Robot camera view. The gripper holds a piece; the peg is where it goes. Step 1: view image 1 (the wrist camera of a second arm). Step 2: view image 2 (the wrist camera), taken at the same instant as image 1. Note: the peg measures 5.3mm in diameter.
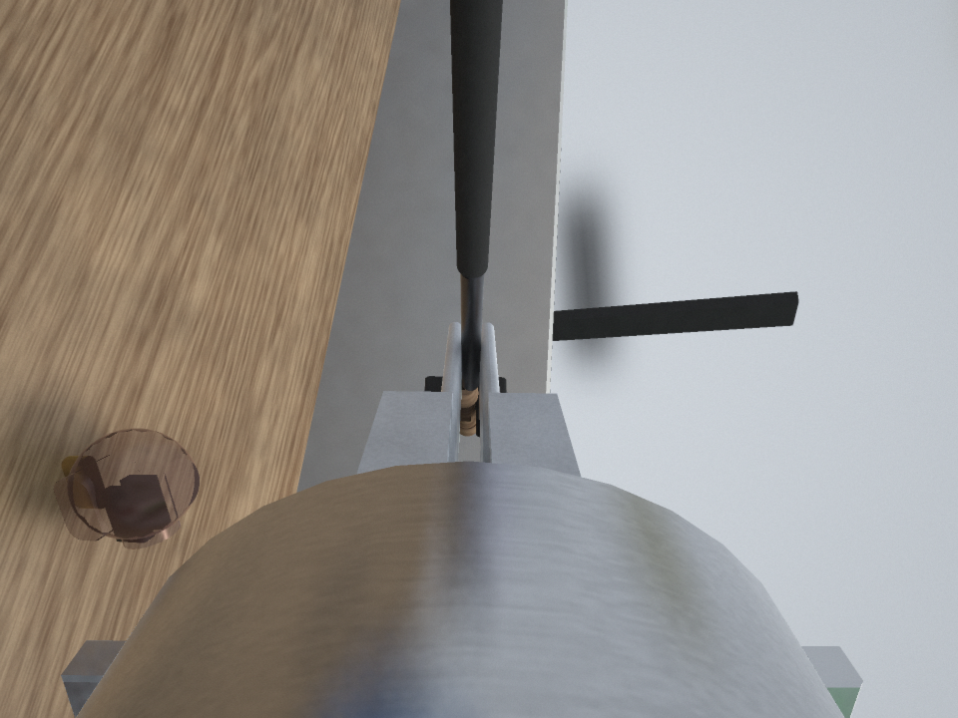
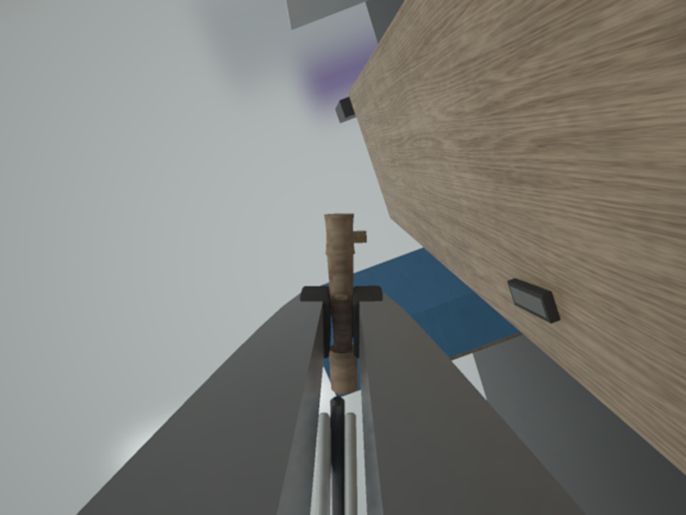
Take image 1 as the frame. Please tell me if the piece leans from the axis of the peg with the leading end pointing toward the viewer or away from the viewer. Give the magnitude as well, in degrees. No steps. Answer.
Toward, 7°
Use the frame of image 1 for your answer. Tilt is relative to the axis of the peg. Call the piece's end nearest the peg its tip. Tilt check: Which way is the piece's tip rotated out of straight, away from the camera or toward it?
The tip is rotated 7° toward the camera.
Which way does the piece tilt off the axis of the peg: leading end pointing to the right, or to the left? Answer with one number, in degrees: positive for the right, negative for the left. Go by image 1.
-1
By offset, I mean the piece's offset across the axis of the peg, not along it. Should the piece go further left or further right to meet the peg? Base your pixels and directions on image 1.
right
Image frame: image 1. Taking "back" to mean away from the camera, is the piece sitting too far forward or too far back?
too far back
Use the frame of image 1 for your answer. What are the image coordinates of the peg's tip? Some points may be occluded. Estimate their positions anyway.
x=470, y=384
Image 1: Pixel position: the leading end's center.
x=462, y=381
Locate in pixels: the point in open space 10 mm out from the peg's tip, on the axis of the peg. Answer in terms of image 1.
x=470, y=396
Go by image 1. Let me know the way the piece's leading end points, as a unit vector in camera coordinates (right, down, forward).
[0.00, -0.32, -0.95]
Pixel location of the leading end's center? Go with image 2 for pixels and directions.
x=344, y=388
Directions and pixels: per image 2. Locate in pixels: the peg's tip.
x=337, y=398
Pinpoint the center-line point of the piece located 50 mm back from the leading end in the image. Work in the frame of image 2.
x=340, y=247
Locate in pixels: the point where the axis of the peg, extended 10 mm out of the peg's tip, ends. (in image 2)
x=337, y=373
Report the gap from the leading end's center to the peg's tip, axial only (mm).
3 mm
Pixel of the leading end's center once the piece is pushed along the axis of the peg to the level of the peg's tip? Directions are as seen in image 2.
x=344, y=394
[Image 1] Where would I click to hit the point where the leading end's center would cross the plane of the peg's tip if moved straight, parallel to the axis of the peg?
x=462, y=378
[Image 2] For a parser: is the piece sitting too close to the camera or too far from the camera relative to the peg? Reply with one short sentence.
It is too far from the camera.
